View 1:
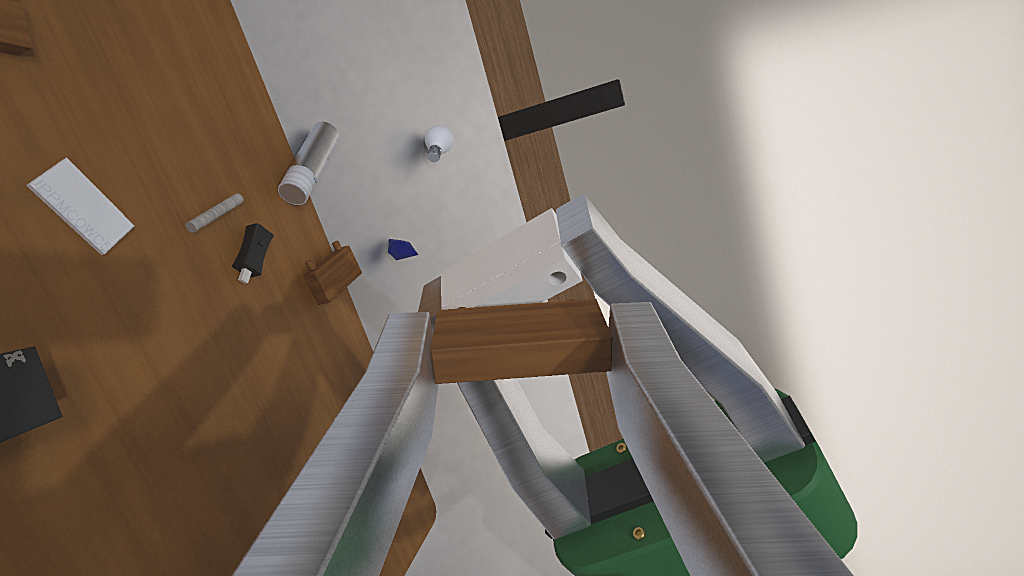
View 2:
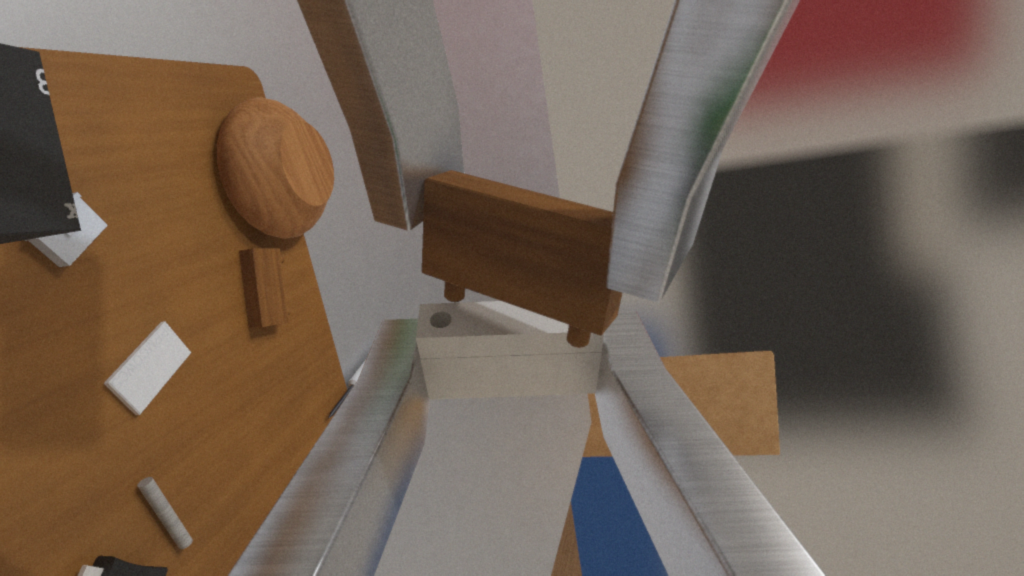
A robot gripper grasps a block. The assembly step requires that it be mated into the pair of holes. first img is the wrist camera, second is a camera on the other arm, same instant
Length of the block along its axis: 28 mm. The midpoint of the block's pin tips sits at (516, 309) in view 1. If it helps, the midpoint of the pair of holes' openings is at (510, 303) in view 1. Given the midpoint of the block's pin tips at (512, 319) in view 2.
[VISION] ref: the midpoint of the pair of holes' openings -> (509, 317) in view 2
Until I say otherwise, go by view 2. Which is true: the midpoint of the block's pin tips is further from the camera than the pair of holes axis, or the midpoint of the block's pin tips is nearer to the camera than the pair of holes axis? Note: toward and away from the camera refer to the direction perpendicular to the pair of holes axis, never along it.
nearer
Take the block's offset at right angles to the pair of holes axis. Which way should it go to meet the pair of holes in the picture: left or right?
Left
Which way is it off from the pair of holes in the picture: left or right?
Right
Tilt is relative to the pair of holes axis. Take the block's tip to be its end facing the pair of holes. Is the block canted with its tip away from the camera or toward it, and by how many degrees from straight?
Tip toward the camera, 18°
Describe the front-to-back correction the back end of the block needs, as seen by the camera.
Leaning toward the camera
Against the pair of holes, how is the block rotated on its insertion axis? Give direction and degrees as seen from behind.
Clockwise 31°
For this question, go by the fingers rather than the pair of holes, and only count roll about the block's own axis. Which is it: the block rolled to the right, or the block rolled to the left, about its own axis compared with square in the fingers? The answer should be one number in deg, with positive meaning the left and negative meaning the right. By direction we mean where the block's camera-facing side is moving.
-1
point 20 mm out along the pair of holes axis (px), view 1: (517, 356)
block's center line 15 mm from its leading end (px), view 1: (519, 334)
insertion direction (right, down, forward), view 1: [-0.10, -0.67, 0.73]
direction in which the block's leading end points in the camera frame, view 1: [-0.04, -0.40, 0.91]
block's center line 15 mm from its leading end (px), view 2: (520, 258)
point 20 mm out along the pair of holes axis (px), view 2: (507, 250)
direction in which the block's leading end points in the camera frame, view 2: [-0.10, 0.89, 0.45]
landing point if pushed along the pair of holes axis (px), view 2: (512, 323)
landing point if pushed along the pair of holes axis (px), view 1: (516, 306)
